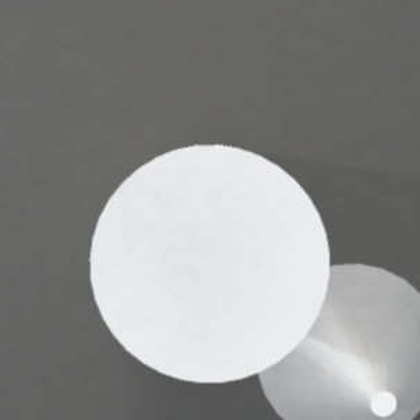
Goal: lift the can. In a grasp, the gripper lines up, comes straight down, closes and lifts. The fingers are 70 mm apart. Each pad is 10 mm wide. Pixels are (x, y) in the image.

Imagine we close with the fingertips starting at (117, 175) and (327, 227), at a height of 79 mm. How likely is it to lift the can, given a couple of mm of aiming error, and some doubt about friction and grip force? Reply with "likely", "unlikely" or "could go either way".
likely
